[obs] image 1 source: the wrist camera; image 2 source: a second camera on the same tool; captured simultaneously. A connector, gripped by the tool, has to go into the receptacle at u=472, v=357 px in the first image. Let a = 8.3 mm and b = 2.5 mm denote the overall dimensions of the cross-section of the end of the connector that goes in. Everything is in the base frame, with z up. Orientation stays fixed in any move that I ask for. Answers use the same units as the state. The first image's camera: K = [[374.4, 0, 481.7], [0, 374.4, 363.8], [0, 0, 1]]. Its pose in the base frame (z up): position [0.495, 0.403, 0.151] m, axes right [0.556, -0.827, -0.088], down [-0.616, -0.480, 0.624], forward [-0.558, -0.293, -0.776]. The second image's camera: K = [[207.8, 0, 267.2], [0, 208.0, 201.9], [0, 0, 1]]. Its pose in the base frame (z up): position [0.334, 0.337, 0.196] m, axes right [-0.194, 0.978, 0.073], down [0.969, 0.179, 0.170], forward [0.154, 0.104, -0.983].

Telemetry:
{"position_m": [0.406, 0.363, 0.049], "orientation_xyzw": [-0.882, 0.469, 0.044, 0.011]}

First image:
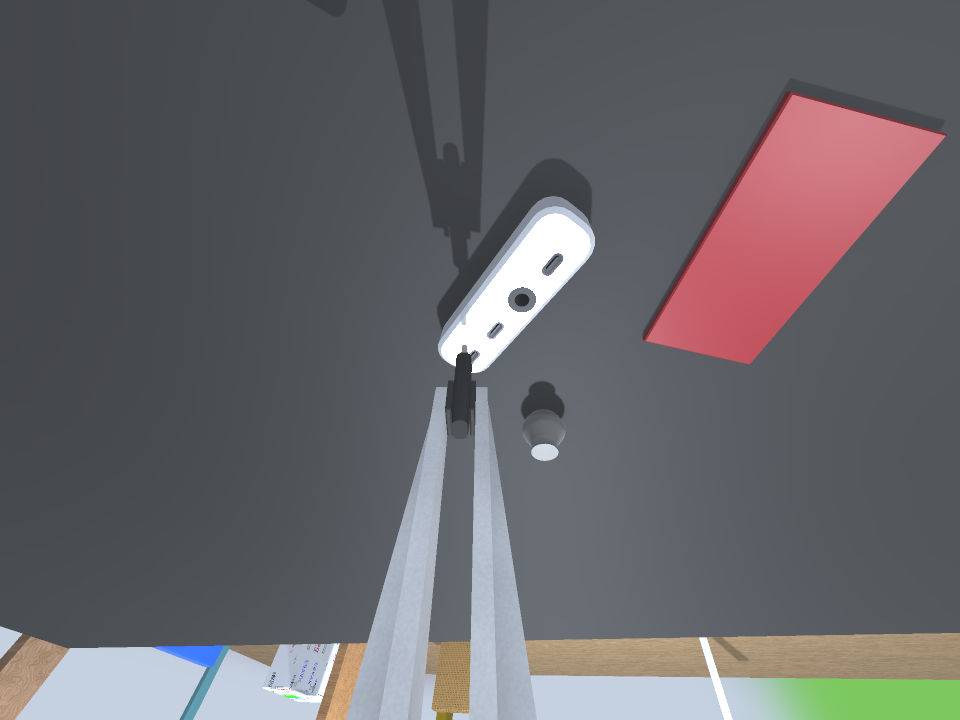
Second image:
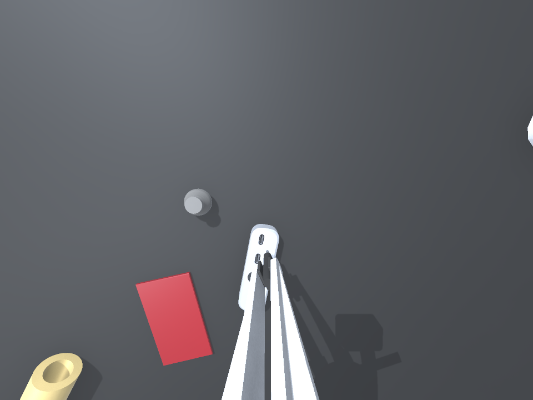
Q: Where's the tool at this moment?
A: [0.406, 0.363, 0.049]
